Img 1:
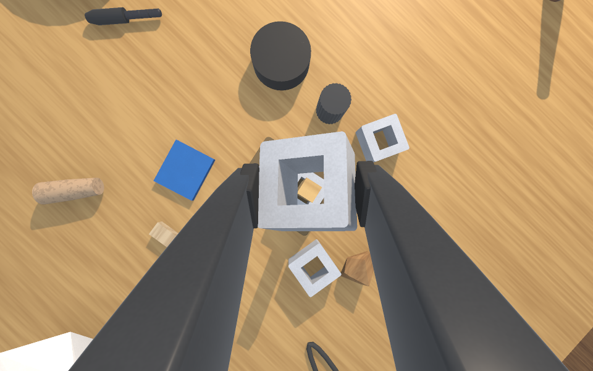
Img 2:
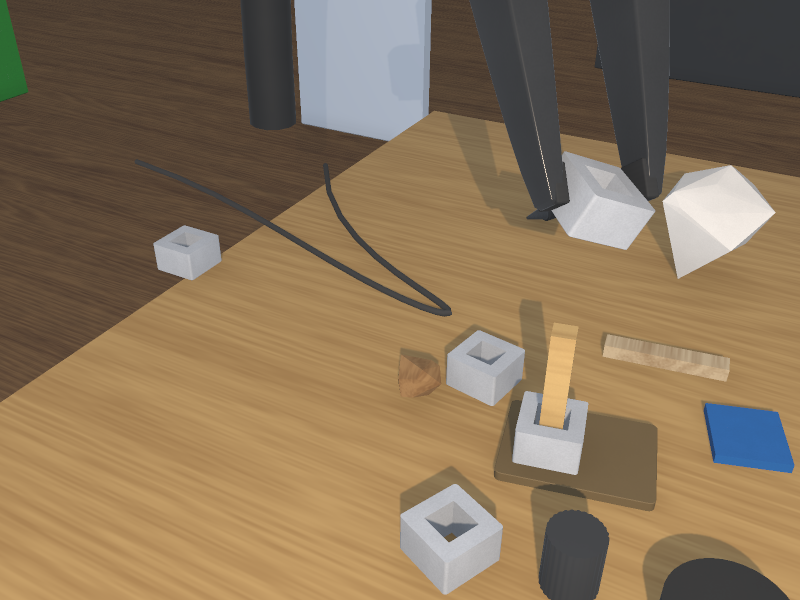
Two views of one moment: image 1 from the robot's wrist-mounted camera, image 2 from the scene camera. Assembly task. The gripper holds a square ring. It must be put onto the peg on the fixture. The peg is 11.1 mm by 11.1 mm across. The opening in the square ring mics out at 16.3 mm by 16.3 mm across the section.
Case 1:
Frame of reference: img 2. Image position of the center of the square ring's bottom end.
(582, 220)
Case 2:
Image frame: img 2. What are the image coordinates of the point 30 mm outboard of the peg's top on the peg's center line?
(573, 273)
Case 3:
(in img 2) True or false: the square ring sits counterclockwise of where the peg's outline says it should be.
True.
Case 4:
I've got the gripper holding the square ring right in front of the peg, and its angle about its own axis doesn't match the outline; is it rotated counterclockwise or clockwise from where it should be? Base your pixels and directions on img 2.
It's rotated 33° counterclockwise from where it should be.
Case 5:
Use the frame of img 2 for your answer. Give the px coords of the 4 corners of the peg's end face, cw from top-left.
(553, 322), (578, 326), (576, 340), (550, 336)
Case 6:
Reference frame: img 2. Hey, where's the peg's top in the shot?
(564, 331)
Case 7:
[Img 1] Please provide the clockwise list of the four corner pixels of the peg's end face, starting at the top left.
(306, 177), (322, 187), (312, 202), (296, 193)
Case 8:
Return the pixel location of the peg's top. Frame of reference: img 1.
(309, 190)
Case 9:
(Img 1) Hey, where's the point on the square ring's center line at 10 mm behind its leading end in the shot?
(309, 186)
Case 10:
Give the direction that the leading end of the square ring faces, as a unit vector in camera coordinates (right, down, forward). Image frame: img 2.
[-0.41, 0.73, 0.55]
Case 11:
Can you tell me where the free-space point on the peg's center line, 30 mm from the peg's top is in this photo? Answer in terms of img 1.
(314, 189)
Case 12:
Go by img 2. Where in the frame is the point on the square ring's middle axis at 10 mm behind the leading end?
(595, 201)
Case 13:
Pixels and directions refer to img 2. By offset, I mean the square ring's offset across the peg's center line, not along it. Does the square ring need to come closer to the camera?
Yes.
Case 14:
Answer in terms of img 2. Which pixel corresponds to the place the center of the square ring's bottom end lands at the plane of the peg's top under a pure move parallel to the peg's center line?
(566, 329)
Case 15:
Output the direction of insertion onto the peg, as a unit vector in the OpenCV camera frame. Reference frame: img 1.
[-0.03, 0.03, 1.00]
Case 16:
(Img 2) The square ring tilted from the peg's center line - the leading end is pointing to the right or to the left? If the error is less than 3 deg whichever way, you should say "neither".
left
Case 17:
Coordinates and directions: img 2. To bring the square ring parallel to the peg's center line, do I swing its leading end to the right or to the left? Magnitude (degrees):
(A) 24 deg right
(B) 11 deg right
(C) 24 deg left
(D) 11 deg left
A
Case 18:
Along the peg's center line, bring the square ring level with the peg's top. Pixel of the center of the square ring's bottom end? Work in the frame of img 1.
(307, 192)
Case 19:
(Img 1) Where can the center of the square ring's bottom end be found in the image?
(316, 191)
